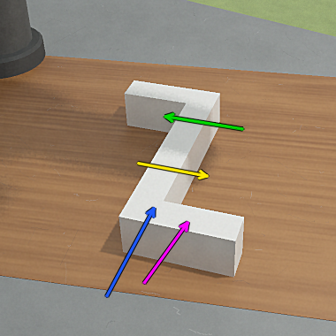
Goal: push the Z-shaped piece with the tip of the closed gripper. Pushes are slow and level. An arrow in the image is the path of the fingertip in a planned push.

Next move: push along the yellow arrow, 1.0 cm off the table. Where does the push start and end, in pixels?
From [138, 163] to [206, 176]

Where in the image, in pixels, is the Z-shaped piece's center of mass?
[176, 164]

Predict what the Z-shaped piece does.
It slides along with almost no turn.
